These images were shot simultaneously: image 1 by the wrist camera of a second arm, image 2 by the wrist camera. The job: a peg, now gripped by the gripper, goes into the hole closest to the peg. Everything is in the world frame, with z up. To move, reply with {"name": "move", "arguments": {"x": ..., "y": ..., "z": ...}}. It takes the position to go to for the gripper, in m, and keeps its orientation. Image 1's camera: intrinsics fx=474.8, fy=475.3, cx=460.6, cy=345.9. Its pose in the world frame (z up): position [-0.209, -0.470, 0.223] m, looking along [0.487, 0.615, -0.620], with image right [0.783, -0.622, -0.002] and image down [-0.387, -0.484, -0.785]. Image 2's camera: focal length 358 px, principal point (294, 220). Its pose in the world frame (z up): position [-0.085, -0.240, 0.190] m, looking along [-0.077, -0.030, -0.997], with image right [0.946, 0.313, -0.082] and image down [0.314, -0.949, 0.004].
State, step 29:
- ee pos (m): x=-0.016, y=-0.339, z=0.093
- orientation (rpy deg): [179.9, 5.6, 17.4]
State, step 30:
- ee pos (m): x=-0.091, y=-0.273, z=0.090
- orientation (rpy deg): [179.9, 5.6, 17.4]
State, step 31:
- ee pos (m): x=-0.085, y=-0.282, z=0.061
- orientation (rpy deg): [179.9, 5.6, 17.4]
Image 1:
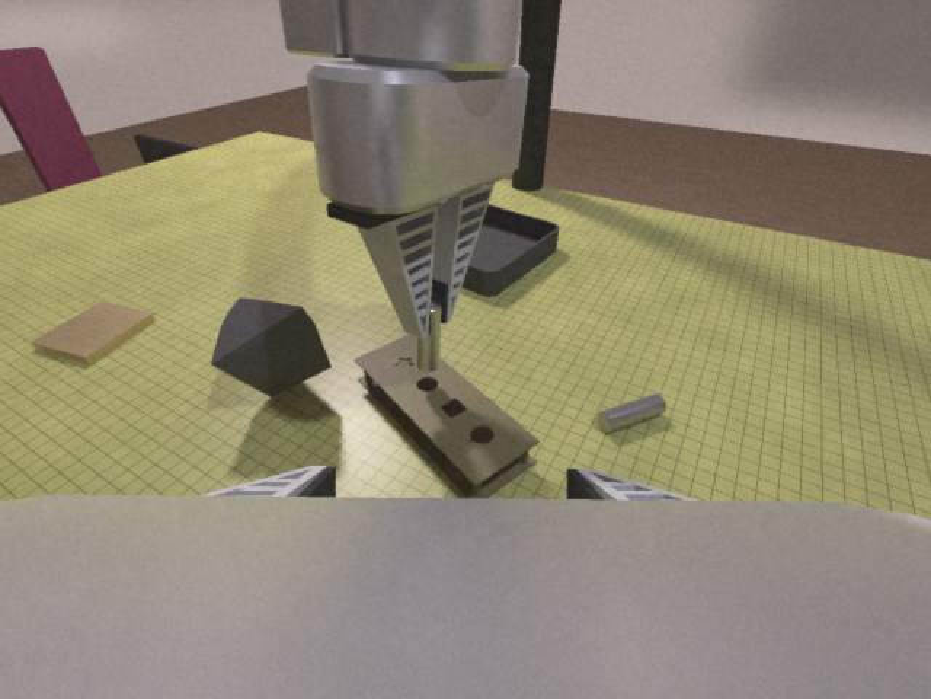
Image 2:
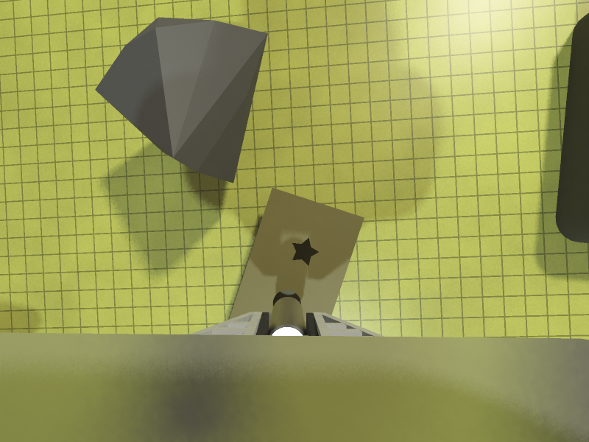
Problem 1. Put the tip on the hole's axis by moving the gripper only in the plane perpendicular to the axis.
{"name": "move", "arguments": {"x": -0.087, "y": -0.282, "z": 0.061}}
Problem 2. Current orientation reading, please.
[179.9, 5.6, 17.4]
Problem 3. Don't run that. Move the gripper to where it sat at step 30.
{"name": "move", "arguments": {"x": -0.091, "y": -0.273, "z": 0.090}}
